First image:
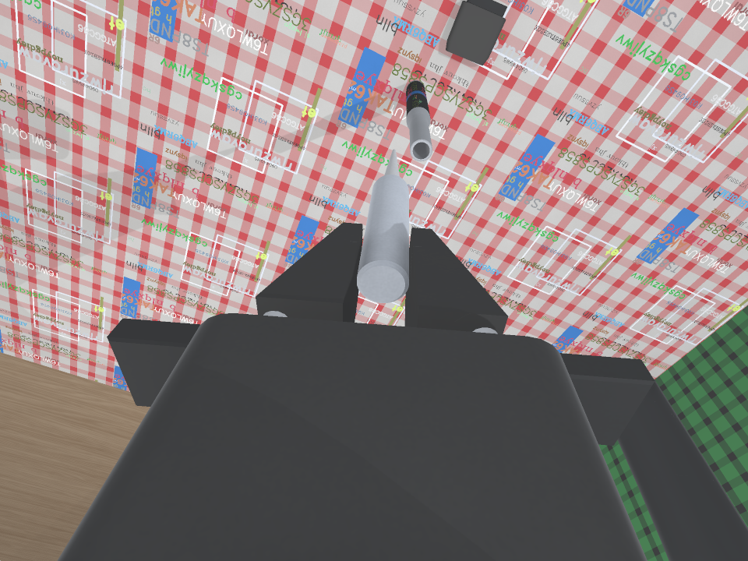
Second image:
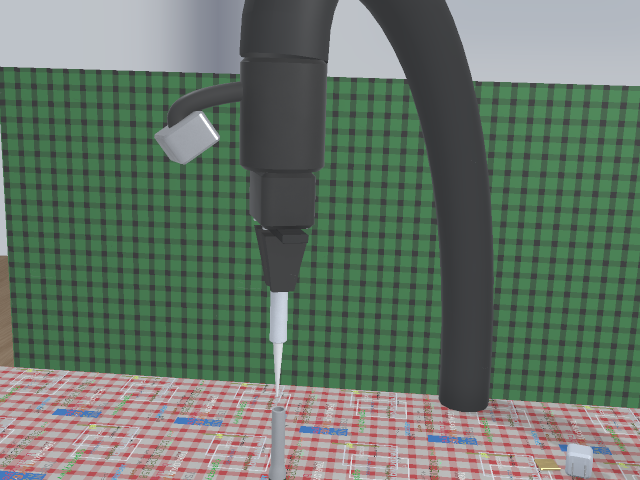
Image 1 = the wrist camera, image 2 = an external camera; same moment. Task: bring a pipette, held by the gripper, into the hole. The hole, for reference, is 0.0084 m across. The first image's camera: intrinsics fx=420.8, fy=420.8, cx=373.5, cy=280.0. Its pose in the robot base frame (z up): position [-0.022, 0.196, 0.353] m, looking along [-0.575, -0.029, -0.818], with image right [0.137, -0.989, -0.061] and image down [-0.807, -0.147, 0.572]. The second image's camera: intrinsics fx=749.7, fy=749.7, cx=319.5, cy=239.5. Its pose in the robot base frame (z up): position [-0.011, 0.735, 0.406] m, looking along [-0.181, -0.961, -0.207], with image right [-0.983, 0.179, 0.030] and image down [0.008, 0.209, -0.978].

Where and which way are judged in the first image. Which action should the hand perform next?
Move the pipette 12.7 mm right and 6.1 mm away from the camera. Then guide it straight in.
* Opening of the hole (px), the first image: (421, 150)
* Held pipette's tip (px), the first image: (394, 151)
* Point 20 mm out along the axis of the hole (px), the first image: (422, 165)
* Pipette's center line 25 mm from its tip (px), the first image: (392, 170)
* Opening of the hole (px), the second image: (278, 409)
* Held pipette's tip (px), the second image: (277, 396)
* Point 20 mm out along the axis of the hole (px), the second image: (279, 385)
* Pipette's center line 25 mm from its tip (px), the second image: (277, 365)
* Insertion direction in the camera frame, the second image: [-0.03, 0.98, 0.21]
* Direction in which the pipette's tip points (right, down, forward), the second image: [-0.03, 0.98, 0.21]
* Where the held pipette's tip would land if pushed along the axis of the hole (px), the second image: (276, 416)
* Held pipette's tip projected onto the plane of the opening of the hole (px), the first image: (394, 139)
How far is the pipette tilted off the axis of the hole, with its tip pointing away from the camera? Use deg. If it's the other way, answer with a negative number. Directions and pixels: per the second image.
0.3
